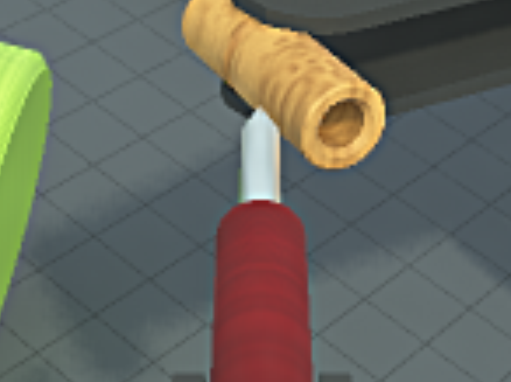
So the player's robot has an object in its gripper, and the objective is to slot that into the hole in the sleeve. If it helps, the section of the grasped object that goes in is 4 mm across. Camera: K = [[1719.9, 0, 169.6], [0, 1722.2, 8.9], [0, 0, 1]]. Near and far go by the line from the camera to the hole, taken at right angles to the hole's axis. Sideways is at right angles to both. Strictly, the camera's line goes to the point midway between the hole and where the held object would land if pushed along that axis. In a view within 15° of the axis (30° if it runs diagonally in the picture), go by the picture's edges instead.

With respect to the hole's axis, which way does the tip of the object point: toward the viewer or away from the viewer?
Away
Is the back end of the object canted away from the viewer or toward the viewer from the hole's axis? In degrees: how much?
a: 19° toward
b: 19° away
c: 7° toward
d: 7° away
a
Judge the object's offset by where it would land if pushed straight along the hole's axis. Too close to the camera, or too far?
Too close.
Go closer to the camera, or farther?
Farther.
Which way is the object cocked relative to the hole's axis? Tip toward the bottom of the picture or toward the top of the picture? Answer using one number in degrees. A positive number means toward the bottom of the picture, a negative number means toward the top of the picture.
-19
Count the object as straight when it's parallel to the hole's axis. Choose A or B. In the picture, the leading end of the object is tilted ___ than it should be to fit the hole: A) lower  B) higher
B
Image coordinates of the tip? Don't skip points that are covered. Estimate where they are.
[260, 109]
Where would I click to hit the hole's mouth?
[345, 128]
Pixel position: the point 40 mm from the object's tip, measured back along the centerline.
[261, 321]
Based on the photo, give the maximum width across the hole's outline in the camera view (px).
52 px
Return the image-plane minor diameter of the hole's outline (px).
40 px
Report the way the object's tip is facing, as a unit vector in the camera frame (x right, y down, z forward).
[0.04, -0.41, 0.91]
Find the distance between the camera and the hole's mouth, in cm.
19.4 cm
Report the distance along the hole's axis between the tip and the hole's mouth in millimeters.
0.3 mm
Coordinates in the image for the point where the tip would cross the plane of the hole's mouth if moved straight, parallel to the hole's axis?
[258, 107]
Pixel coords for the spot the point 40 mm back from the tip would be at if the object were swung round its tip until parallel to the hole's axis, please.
[464, 301]
